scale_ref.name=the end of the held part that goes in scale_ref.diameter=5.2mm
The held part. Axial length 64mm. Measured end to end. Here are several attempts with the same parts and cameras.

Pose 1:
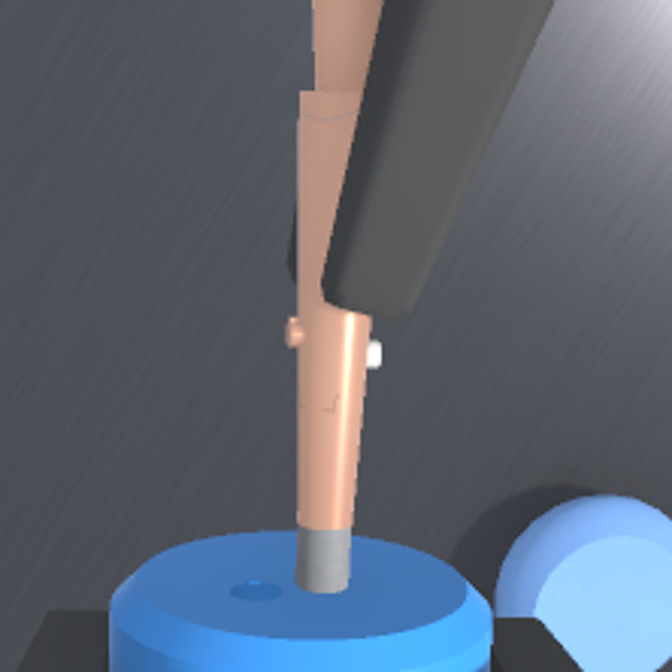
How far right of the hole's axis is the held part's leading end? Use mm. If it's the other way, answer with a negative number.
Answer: 6.4
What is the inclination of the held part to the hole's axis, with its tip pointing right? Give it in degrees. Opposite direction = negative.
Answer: -1
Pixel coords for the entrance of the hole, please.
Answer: (256, 591)
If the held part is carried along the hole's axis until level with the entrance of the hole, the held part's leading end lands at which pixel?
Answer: (321, 587)
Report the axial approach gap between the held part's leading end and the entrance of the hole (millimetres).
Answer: 0.2 mm

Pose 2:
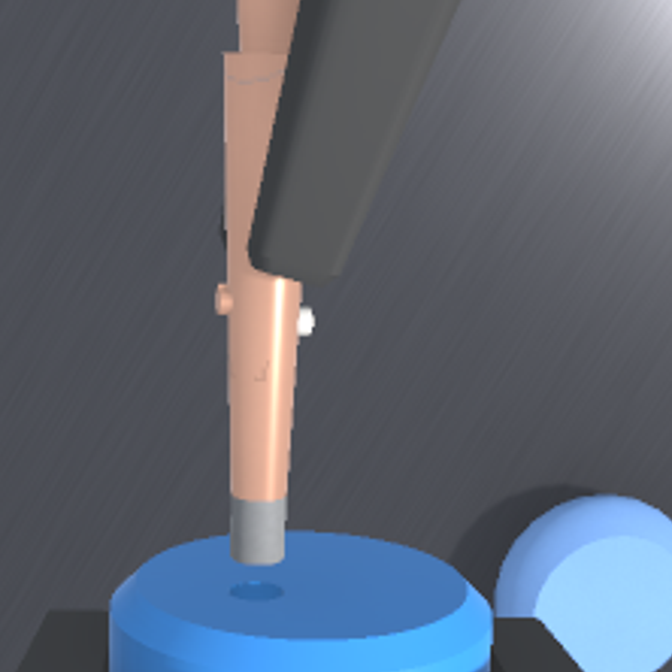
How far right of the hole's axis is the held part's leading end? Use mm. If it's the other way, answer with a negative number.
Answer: 0.0
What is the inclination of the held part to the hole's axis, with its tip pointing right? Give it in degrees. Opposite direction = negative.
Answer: 0
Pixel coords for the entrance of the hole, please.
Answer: (256, 591)
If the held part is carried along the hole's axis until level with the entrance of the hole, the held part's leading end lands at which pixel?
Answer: (256, 591)
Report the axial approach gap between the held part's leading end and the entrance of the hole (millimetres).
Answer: 3.4 mm

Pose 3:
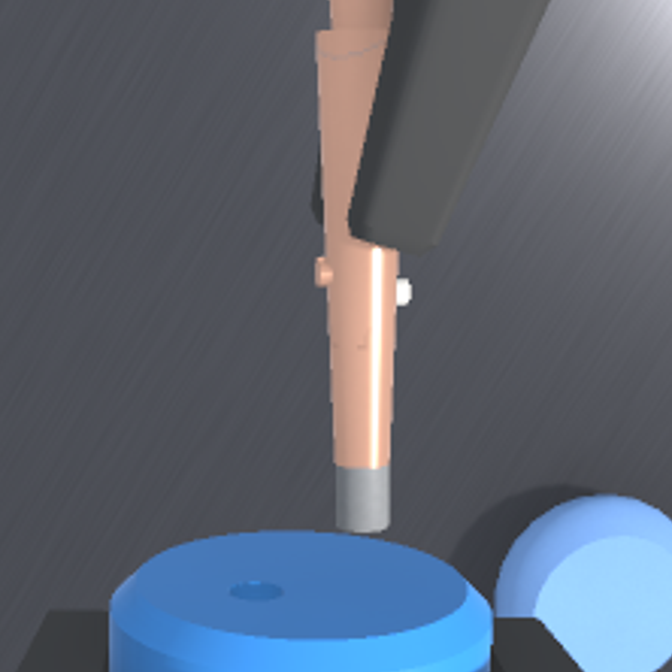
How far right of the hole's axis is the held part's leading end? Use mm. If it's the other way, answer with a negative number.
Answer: 10.1
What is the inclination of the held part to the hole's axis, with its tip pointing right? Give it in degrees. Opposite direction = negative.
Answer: 2
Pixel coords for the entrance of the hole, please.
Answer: (256, 591)
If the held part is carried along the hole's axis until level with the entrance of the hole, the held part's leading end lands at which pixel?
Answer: (360, 584)
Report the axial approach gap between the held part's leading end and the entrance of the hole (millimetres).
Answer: 5.9 mm

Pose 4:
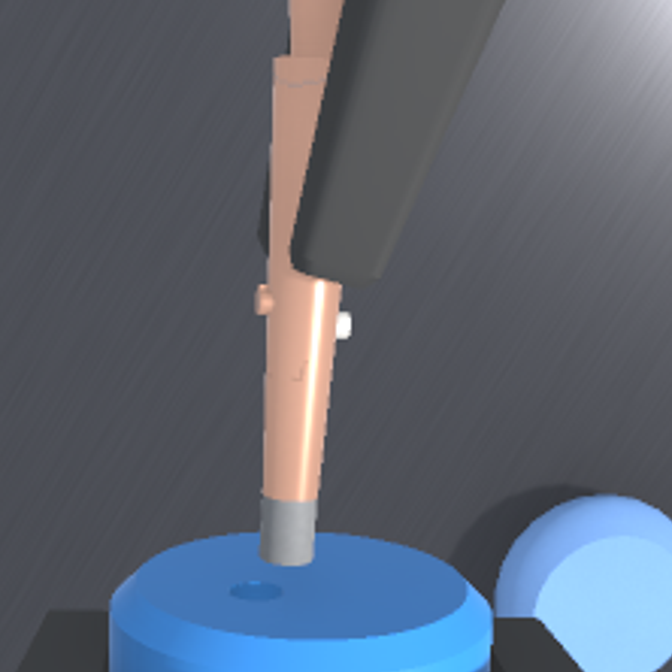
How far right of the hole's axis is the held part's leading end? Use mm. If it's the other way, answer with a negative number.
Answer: 2.8
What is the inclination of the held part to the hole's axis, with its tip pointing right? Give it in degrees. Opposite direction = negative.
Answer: -2
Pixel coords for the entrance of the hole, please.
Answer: (256, 591)
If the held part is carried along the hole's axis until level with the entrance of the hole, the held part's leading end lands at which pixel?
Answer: (284, 589)
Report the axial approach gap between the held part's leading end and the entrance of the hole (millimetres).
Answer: 3.1 mm

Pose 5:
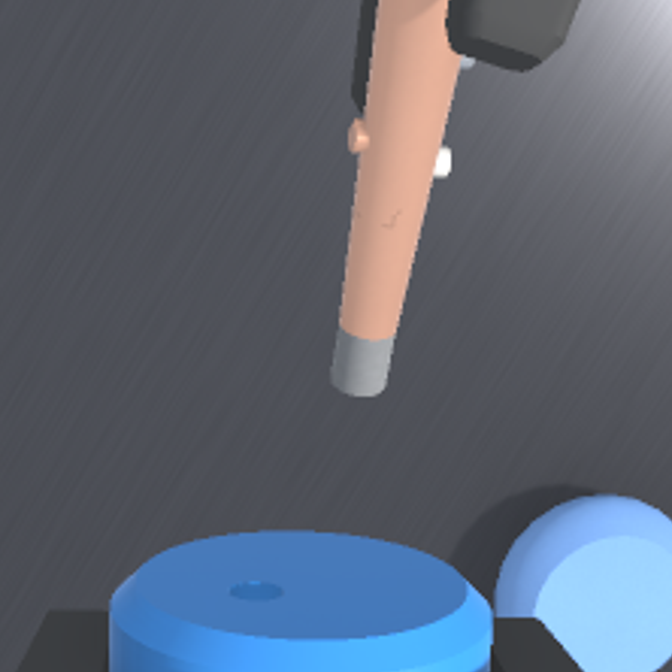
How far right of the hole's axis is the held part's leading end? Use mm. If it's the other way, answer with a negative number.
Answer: 9.0
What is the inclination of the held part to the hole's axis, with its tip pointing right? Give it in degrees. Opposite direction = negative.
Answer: -6
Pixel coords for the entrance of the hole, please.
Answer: (256, 591)
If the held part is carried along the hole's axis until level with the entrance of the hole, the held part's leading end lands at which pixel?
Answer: (349, 594)
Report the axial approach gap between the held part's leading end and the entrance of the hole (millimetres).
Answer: 20.8 mm

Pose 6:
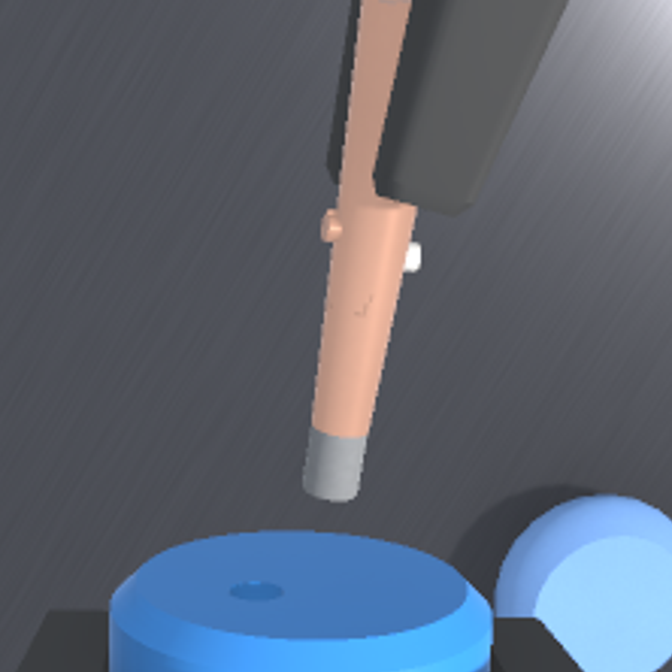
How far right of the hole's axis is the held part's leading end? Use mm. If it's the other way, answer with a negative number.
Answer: 6.6
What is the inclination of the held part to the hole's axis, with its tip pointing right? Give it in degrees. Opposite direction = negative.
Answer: -7
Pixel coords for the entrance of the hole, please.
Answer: (256, 591)
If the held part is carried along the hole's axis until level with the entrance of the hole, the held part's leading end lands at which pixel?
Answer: (325, 604)
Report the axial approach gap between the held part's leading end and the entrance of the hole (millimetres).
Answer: 11.1 mm
